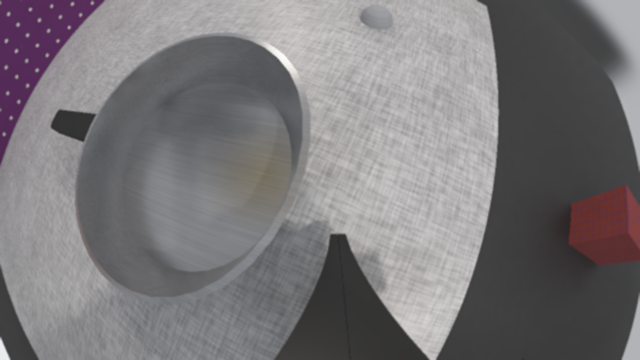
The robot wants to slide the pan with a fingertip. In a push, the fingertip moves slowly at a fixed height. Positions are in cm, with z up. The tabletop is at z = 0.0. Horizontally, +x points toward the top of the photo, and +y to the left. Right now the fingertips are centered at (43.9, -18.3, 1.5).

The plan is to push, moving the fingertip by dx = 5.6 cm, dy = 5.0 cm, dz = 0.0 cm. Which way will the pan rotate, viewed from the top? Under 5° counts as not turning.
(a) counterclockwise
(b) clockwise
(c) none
a

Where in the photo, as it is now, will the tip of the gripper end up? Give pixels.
(250, 138)

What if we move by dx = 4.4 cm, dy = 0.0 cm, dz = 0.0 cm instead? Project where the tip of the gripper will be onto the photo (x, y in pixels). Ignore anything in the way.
(336, 155)
